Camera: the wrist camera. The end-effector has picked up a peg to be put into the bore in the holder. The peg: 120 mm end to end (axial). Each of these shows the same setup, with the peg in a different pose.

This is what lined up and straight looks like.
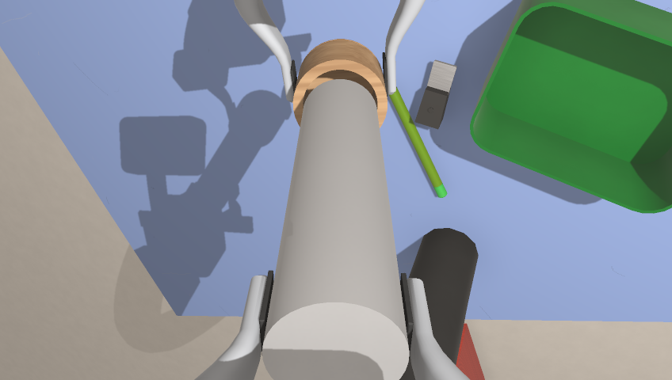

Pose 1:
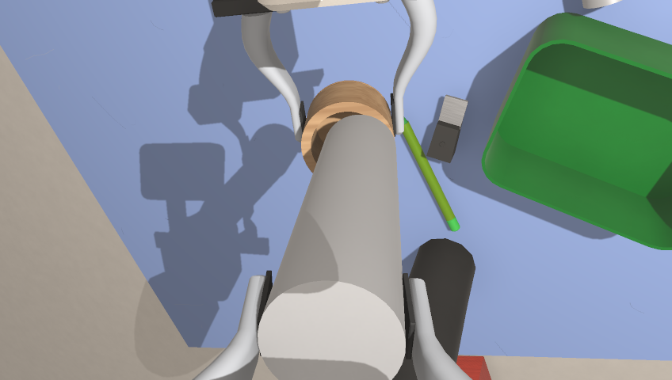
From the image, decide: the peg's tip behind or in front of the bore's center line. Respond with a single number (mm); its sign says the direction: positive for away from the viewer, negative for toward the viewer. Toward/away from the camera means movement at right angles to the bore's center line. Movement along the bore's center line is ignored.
0.0

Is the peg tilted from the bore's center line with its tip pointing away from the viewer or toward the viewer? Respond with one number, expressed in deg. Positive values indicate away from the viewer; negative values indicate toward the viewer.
+5
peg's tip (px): (359, 149)
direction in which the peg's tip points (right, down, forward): [0.09, -0.39, 0.92]
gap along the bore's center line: 2.7 mm

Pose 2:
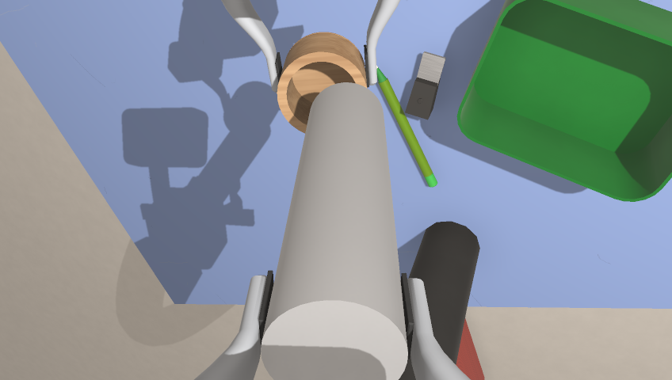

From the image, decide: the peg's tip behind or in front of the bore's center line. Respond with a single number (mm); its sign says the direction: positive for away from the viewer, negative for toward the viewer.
+0.3

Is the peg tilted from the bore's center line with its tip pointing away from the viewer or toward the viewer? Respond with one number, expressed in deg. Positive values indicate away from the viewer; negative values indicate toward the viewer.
+2
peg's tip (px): (346, 118)
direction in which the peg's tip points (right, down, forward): [0.04, -0.51, 0.86]
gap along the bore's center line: 20.2 mm
